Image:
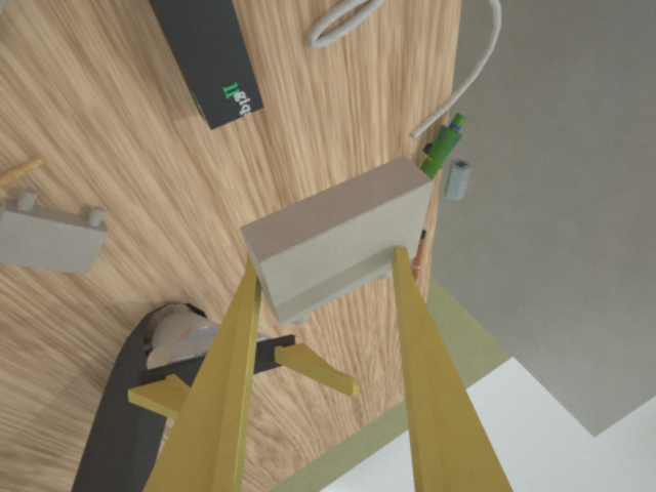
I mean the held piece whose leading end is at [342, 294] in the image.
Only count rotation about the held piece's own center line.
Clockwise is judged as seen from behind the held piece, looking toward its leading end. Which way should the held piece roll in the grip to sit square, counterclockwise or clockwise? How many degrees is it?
30 degrees clockwise
